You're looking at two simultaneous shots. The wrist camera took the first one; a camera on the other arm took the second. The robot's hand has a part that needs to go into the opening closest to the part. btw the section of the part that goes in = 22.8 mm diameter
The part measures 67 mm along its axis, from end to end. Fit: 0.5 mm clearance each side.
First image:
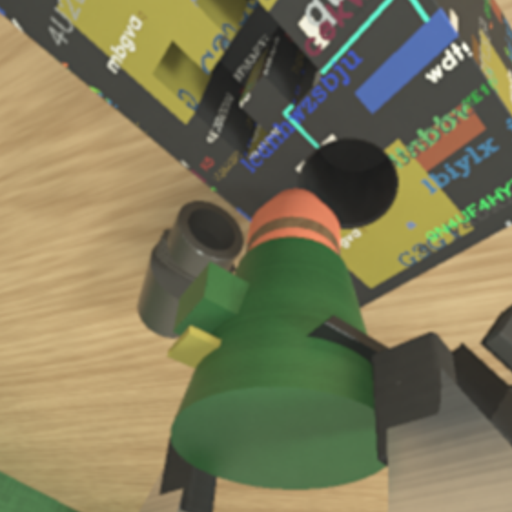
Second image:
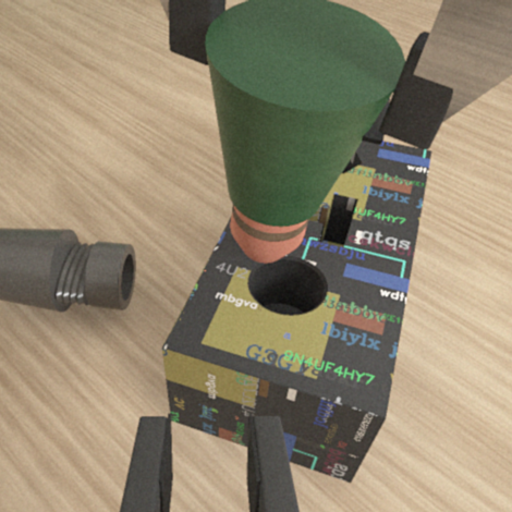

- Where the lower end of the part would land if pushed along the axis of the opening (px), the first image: [299, 195]
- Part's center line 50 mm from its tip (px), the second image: [290, 115]
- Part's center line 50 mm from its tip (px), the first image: [287, 373]
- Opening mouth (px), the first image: [347, 187]

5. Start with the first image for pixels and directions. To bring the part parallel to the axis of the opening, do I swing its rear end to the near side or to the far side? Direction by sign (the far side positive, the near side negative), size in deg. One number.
+1
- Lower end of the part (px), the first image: [295, 213]

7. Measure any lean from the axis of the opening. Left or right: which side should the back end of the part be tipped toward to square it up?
Left

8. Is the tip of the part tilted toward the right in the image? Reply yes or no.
no
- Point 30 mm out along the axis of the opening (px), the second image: [299, 212]
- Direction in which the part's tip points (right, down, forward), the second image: [-0.06, 0.56, 0.83]
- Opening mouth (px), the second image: [287, 284]
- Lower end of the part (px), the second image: [263, 245]
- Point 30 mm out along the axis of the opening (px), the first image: [332, 272]

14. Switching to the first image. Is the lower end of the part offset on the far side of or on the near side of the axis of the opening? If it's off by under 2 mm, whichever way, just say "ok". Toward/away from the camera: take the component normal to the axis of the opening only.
Far side

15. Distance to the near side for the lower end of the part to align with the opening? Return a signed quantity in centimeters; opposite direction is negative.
+0.5
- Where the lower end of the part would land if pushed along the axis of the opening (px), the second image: [261, 261]

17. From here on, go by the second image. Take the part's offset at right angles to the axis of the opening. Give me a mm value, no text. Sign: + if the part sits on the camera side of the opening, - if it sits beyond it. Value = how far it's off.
-9

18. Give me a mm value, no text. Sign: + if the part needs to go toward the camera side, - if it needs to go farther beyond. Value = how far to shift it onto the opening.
9

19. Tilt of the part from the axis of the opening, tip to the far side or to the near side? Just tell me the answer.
Far side
